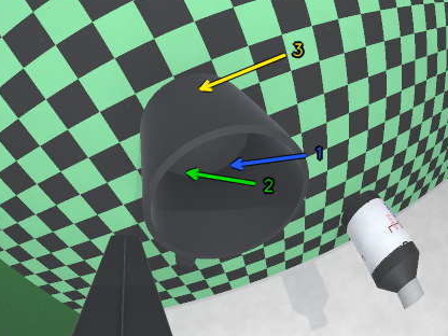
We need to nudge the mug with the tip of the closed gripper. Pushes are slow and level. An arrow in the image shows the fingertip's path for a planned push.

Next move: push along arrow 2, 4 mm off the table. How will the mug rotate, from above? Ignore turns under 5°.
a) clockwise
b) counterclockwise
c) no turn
a
